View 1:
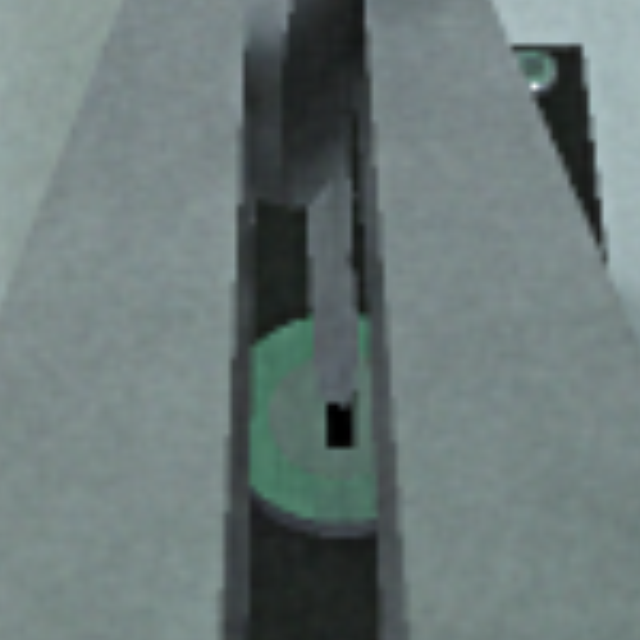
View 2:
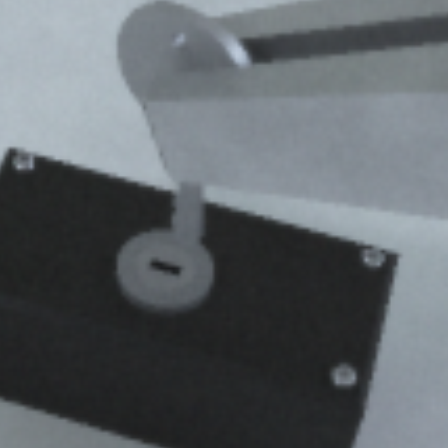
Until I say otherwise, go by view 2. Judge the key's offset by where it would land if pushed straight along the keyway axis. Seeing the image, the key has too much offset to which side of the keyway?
The right

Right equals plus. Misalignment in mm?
3.6 mm

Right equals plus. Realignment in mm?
-3.6 mm

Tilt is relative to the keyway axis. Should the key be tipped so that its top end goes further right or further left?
right

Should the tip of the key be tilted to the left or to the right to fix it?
The tip should be tilted to the left.

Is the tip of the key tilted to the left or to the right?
The tip is tilted to the right.

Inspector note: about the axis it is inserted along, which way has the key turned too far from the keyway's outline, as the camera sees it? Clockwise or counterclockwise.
clockwise

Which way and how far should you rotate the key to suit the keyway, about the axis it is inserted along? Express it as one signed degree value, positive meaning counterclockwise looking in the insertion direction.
+18°

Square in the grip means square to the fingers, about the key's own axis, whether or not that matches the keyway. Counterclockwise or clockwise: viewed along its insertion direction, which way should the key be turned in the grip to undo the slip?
It should be turned counterclockwise in the grip.

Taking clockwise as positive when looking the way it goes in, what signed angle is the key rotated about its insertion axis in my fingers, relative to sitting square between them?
18°

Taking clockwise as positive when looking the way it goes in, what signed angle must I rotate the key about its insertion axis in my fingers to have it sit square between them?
-18°
